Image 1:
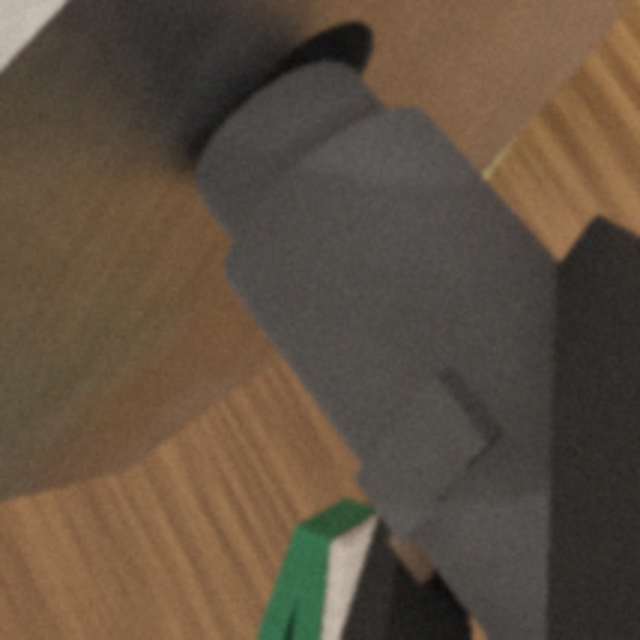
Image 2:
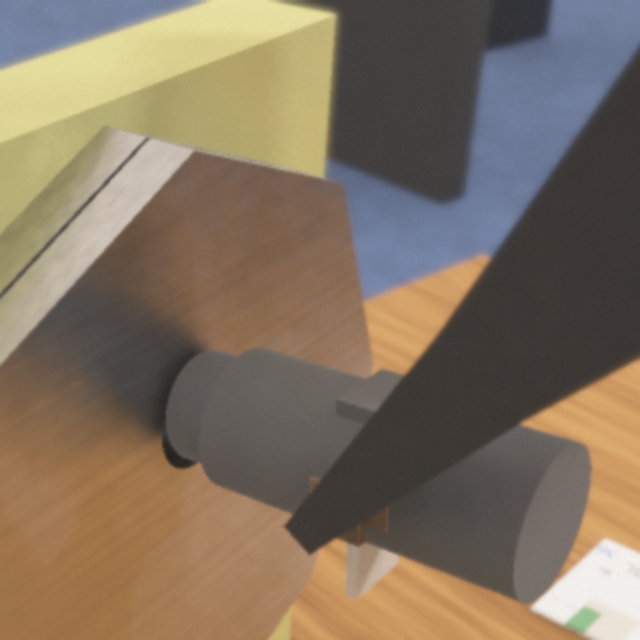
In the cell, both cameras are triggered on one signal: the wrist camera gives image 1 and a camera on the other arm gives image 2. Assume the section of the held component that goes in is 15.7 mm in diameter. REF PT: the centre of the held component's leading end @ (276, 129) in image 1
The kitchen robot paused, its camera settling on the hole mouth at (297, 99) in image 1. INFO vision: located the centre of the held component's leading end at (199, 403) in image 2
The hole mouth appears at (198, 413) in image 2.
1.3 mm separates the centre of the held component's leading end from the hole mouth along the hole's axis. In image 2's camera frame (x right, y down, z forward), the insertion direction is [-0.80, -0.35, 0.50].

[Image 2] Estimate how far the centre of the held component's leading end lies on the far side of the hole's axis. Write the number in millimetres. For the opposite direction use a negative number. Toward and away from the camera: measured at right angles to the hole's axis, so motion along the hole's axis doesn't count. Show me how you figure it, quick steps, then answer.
Image 2: leading end at (199, 403), hole at (198, 413)
Image 1: leading end at (276, 129), hole at (297, 99)
Let g be the gap along the axis, d the offset away from image 2's camera, and s the offset downward in image 2
s ≈ -1.4 mm
In image 2 it looks -0.4 mm out along the axis: 0.86 g + 0.51 d = -0.4
In image 1 it looks -2.9 mm across the axis (right is positive): 1.0 d - 0.07 s = -2.9
Solving: g = 1.3 mm, d = -3.0 mm
Answer: -3.0
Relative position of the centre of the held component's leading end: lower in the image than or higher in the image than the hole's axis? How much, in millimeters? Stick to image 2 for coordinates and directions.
Higher, 1.4 mm
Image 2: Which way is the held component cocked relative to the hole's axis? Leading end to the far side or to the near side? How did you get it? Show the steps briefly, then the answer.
Leading end at (199, 403)
50 mm back along its center line: (530, 515)
If it were straight, that would be at (531, 535)
The difference has a component of 7.2 px to the near side
At about 2.31 px/mm, that's 7.2 / 2.31 = 3.1 mm
Its back end leans asin(3.1 / 50) = 4° that way, so its leading end points to the far side
Answer: Far side
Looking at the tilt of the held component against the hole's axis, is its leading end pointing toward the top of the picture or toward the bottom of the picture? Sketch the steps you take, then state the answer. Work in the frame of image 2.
Leading end at (199, 403)
50 mm back along its center line: (530, 515)
If it were straight, that would be at (531, 535)
The difference has a component of 17.2 px toward the top of the picture
At about 8.37 px/mm, that's 17.2 / 8.37 = 2.1 mm
Its back end leans asin(2.1 / 50) = 2° that way, so its leading end points toward the bottom of the picture
Answer: Down
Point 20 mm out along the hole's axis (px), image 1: (461, 271)
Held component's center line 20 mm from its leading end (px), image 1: (429, 318)
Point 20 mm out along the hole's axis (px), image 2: (317, 461)
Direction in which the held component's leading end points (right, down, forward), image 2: [-0.78, -0.30, 0.55]
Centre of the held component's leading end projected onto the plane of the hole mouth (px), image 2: (192, 400)
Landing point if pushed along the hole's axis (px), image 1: (266, 118)
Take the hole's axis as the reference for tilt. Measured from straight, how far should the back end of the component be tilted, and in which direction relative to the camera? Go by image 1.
3°, away from the camera
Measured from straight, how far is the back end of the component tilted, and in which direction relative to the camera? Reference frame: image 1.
3°, toward the camera
